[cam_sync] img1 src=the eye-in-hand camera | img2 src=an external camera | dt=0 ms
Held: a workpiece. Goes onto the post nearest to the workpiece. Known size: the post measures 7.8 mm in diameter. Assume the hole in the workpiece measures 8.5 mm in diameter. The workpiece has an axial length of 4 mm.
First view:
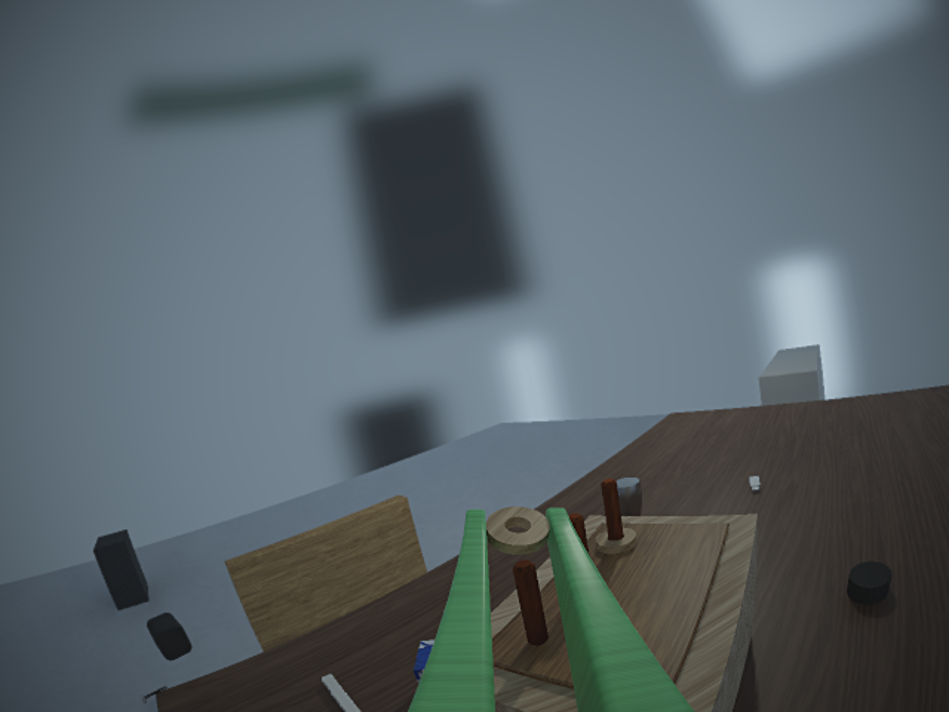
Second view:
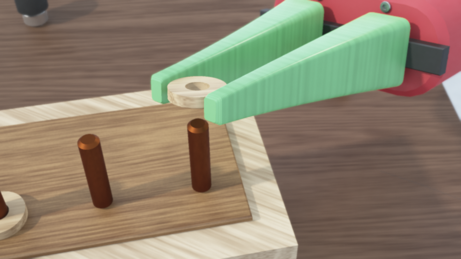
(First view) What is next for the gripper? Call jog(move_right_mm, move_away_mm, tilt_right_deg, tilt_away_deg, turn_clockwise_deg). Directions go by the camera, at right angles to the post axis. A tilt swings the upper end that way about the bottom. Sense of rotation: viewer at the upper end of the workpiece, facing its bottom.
jog(0.0, 0.7, -12, 16, 0)

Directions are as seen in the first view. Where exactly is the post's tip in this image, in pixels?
(522, 563)

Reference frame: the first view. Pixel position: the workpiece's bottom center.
(517, 534)

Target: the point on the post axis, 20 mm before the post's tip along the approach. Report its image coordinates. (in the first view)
(512, 510)

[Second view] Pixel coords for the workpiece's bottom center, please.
(197, 97)

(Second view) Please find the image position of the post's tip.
(197, 123)

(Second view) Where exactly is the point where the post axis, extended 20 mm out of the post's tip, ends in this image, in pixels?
(194, 79)

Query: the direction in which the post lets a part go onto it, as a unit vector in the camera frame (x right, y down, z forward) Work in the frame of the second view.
[0.01, 0.72, 0.70]

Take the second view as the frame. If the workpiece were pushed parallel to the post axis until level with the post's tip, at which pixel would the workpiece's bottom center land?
(199, 122)

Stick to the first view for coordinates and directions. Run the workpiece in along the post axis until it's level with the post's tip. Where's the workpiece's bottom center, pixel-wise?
(523, 564)
